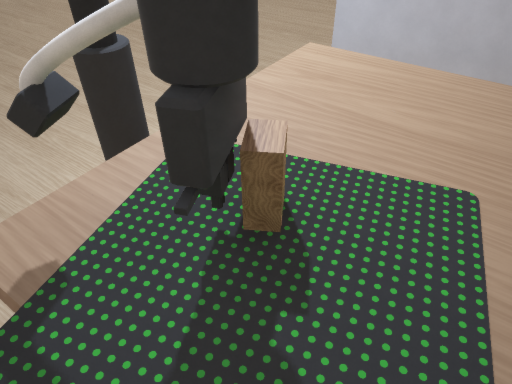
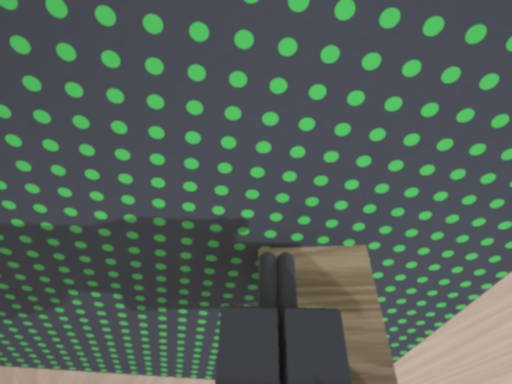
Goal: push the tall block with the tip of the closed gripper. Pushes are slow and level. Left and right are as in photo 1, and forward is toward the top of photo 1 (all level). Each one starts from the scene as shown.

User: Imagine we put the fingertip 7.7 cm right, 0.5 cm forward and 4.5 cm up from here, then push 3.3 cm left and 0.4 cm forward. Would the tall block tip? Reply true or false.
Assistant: true

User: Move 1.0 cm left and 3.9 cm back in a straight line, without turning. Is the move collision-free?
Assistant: Yes

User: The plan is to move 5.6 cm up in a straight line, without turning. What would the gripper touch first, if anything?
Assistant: Nothing
